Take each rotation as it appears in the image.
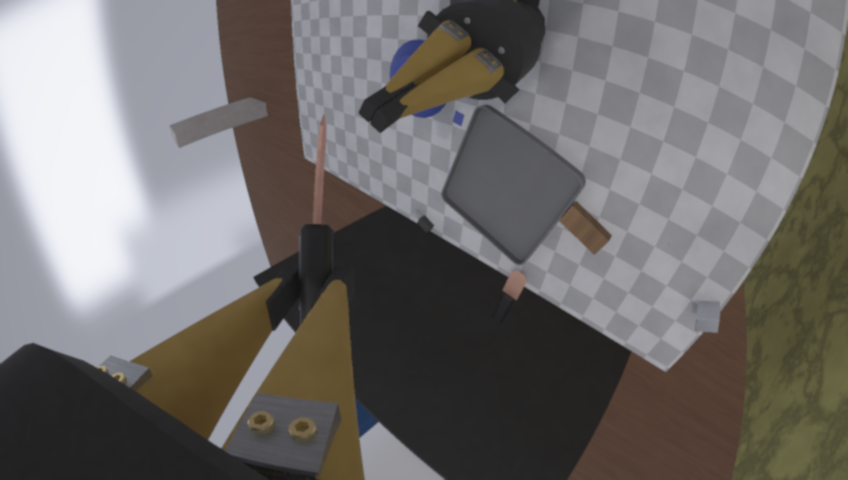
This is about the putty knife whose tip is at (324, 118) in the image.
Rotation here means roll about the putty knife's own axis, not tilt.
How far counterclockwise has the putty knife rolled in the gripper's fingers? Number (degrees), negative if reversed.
-13
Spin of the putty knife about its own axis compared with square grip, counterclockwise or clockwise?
Clockwise
